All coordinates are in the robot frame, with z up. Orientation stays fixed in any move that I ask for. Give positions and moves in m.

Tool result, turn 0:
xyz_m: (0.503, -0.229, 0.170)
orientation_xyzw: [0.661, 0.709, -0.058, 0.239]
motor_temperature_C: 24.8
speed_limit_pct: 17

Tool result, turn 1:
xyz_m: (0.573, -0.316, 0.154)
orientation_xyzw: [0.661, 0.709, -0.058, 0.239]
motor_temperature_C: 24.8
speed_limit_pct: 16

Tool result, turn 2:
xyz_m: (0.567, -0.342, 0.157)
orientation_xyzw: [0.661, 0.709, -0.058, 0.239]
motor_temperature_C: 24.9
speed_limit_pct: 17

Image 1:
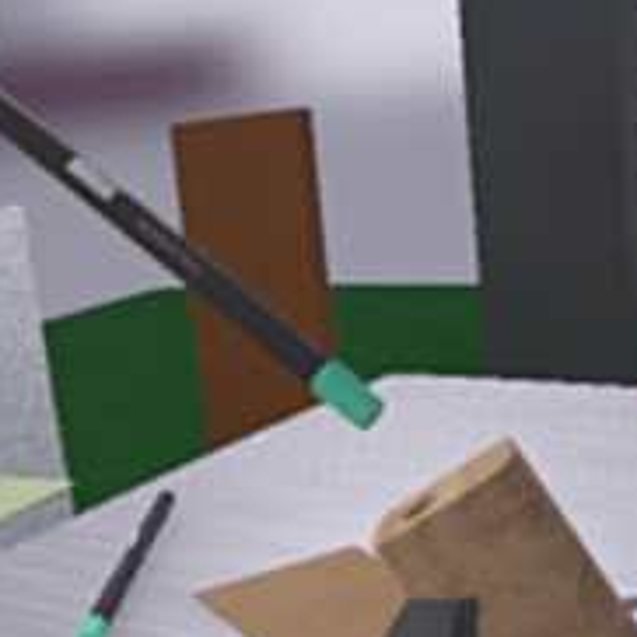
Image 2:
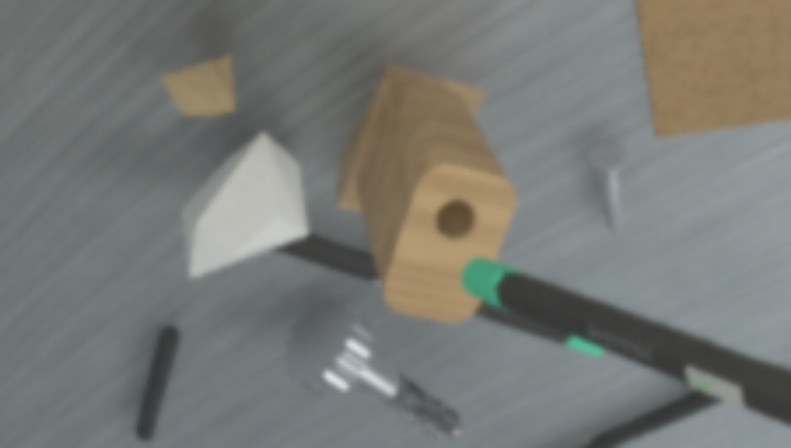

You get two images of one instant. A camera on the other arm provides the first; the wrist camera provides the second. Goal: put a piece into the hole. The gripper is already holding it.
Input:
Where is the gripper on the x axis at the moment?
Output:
0.567 m
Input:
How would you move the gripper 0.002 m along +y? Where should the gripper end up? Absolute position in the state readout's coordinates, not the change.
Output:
(0.567, -0.340, 0.157)
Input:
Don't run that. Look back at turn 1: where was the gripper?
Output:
(0.573, -0.316, 0.154)
